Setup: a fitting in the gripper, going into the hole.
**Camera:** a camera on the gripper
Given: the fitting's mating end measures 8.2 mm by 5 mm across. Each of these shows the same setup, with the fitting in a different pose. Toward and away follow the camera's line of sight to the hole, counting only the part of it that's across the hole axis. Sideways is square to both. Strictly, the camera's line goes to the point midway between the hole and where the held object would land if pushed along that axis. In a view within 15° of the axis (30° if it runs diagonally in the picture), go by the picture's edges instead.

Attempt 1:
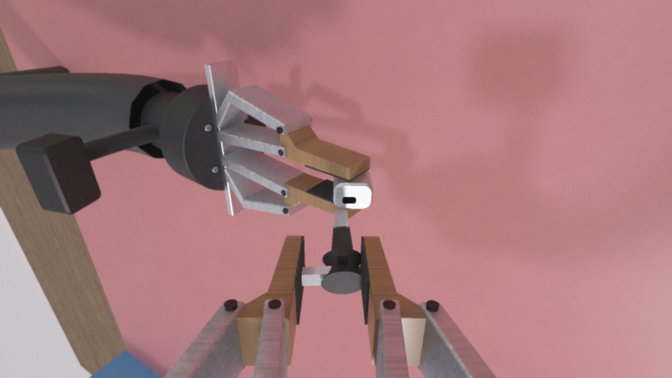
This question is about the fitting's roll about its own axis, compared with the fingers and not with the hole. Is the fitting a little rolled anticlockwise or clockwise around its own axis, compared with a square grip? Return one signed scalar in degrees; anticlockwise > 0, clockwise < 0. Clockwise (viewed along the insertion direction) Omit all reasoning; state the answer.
3

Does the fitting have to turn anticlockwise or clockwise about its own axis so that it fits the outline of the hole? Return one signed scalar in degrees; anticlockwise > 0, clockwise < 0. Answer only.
-3

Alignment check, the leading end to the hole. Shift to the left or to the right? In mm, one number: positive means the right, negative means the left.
5.4

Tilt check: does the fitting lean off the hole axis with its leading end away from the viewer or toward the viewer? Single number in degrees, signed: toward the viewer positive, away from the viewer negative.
-6

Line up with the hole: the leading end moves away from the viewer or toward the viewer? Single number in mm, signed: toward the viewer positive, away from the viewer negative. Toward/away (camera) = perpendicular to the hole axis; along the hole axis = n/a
8.7
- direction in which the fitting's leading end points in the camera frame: [-0.01, -0.41, 0.91]

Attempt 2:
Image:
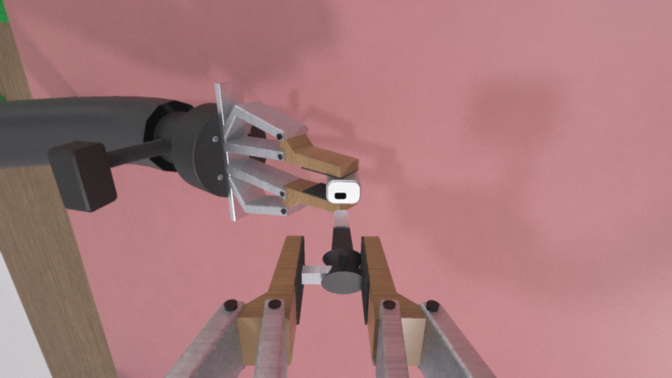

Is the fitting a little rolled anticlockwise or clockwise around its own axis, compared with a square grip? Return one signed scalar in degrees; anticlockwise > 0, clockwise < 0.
0

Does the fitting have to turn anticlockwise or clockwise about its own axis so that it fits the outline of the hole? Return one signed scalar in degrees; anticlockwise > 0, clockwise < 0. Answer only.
0

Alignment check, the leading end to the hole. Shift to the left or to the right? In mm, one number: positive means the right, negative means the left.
0.0

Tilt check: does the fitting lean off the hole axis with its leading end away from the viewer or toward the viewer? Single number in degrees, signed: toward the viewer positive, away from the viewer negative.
0

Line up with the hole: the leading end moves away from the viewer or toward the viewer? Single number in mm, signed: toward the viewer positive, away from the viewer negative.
0.0
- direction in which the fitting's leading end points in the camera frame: [-0.01, -0.41, 0.91]

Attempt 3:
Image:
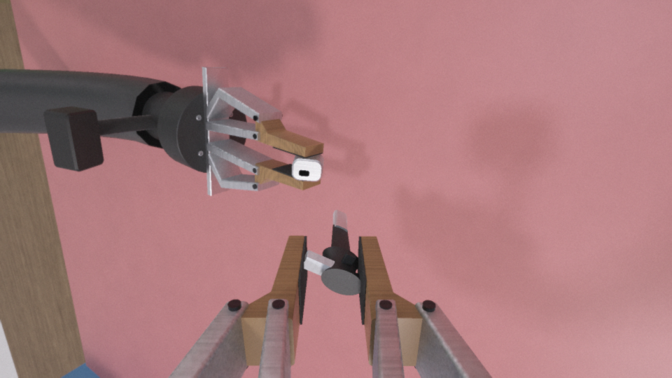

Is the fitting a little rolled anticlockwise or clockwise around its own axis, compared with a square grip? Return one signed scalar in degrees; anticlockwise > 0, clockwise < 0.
-27

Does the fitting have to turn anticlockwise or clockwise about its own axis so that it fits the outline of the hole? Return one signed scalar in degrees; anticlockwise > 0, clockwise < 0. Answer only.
22

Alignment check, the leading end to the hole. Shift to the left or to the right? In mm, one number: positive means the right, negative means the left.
-26.8

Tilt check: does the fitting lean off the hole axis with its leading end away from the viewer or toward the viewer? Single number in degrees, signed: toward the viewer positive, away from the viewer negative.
0

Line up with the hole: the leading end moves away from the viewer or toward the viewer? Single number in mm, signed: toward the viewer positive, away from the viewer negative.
1.3
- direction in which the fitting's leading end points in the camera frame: [-0.01, -0.39, 0.92]

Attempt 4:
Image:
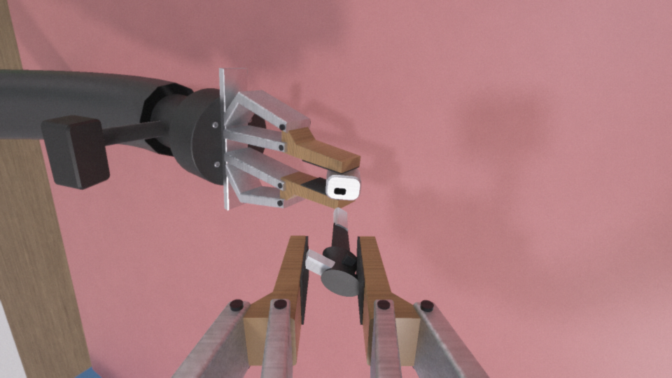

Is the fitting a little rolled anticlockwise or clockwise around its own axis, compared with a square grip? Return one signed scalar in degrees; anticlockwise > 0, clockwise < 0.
-31

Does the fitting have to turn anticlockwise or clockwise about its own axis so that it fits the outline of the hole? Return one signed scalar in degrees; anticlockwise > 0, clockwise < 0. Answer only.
26

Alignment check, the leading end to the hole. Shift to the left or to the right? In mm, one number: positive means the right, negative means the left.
0.1

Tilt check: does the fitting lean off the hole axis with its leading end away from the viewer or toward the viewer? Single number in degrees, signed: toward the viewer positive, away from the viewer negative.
1

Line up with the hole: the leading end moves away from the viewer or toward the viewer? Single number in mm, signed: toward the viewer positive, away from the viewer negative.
2.8
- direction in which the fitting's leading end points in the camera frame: [0.00, -0.42, 0.91]

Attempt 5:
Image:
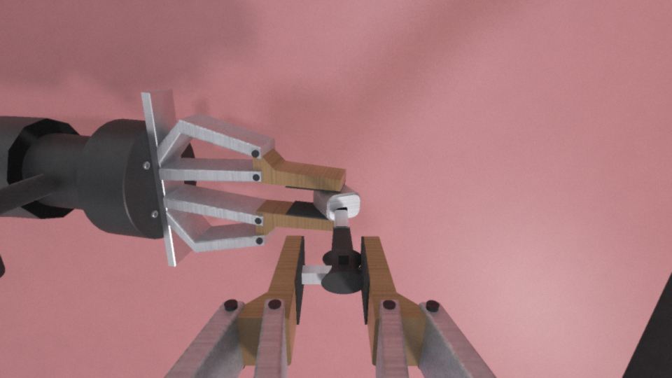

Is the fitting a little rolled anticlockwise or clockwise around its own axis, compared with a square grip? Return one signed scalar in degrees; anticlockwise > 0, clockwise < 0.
0

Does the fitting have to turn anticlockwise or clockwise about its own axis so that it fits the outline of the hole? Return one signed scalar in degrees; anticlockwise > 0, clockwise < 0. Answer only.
-2

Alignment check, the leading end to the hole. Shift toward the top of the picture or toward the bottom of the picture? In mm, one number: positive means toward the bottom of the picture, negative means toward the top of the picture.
-1.2

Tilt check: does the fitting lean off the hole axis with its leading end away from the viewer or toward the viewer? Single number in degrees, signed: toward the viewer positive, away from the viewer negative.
-19

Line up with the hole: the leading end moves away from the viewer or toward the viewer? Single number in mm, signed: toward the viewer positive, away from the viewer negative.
-1.3
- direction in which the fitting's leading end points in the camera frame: [-0.01, -0.41, 0.91]

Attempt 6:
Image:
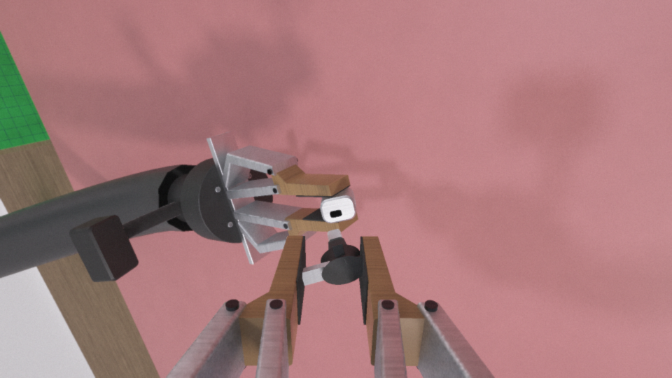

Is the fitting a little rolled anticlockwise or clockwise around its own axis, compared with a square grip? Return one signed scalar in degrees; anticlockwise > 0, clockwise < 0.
15

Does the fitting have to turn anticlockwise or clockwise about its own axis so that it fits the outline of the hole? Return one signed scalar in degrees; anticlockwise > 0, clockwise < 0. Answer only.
-1

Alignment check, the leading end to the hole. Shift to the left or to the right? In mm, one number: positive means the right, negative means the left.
0.3

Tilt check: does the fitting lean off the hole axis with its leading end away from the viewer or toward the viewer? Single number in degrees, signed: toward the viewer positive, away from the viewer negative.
-11

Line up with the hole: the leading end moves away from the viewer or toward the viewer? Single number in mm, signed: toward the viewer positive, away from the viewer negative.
3.9
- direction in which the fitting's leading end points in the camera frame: [-0.08, -0.14, 0.99]
